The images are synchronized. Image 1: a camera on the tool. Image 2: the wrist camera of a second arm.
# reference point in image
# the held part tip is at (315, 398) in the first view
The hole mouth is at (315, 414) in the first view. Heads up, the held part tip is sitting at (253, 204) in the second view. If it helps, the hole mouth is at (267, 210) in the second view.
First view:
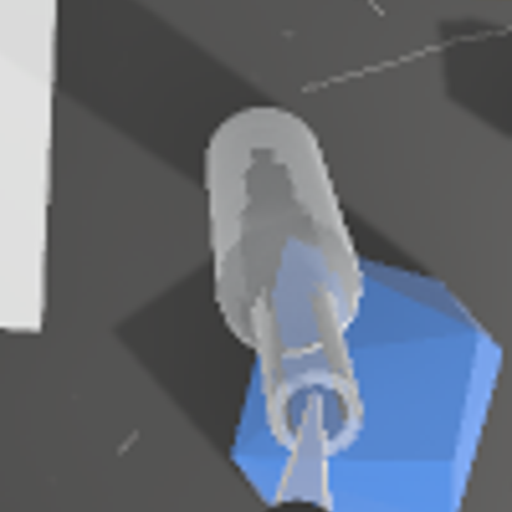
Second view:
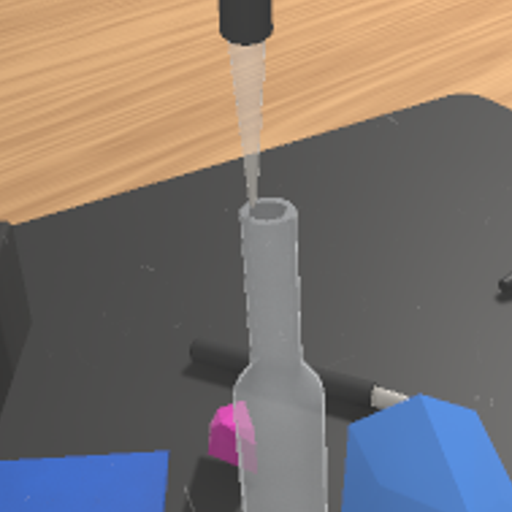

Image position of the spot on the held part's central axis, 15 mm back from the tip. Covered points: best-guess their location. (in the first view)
(309, 444)

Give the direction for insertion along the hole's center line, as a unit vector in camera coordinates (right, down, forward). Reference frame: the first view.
[0.01, -0.16, 0.99]

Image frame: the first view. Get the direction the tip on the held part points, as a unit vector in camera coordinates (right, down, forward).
[0.13, -0.18, 0.98]

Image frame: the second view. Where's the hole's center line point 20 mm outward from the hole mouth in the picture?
(263, 128)

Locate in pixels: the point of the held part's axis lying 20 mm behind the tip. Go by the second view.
(250, 126)

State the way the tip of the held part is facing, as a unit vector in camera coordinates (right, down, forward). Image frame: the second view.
[0.01, 0.75, 0.66]

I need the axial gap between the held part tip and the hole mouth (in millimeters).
2

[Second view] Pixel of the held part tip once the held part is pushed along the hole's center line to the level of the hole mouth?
(253, 212)

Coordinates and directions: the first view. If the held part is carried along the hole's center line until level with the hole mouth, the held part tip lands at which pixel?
(314, 392)

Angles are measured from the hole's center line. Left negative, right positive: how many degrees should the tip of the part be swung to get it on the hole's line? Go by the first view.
-7°

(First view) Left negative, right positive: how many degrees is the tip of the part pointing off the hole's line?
7°

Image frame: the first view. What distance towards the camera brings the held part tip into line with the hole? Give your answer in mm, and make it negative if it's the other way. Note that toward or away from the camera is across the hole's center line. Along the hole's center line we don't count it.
-3
